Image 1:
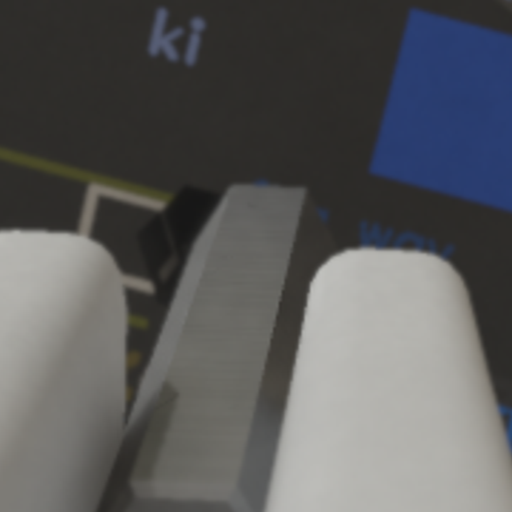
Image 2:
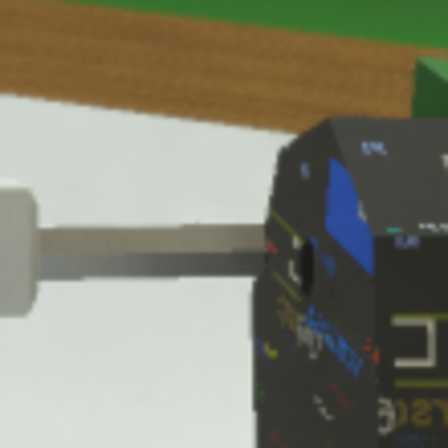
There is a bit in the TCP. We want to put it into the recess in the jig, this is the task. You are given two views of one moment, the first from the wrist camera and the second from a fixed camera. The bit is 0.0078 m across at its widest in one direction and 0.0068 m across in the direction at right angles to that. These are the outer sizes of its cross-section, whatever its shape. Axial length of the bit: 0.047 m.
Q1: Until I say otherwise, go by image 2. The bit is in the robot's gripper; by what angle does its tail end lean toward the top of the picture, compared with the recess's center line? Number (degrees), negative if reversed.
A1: -1
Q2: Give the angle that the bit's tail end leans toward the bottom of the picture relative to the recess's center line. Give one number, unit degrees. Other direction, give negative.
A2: 1
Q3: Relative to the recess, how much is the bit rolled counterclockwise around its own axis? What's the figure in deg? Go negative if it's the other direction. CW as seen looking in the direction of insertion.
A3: 11
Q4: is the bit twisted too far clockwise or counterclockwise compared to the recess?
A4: counterclockwise
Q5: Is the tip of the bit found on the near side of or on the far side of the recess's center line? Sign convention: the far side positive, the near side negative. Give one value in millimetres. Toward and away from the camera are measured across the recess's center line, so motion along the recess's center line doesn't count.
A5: -4.8
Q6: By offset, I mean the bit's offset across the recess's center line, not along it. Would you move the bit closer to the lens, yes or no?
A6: No
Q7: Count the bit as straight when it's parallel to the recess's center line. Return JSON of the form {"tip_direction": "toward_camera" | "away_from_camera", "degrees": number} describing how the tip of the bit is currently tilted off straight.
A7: {"tip_direction": "away_from_camera", "degrees": 5}
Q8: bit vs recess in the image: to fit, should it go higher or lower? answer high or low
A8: low
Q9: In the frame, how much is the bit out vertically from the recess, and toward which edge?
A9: 2.4 mm, toward the top edge
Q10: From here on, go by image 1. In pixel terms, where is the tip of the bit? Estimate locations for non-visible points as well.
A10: (268, 244)
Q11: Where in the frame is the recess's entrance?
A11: (207, 254)
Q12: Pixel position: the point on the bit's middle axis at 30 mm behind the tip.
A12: (219, 424)
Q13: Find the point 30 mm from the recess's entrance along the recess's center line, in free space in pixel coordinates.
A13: (90, 409)
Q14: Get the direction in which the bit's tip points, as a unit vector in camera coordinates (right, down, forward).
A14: [-0.05, -0.28, 0.96]
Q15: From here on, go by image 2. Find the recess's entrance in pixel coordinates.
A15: (306, 267)
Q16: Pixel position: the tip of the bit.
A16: (261, 248)
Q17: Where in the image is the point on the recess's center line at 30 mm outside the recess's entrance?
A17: (83, 266)
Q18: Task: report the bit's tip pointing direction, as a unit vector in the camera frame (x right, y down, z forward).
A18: [0.94, 0.01, 0.33]
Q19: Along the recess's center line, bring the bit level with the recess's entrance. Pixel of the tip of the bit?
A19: (316, 249)
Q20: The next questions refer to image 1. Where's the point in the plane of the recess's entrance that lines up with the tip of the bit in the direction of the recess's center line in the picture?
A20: (288, 214)
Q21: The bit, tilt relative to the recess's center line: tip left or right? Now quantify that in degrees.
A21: left, 5°
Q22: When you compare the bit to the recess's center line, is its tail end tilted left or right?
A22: right
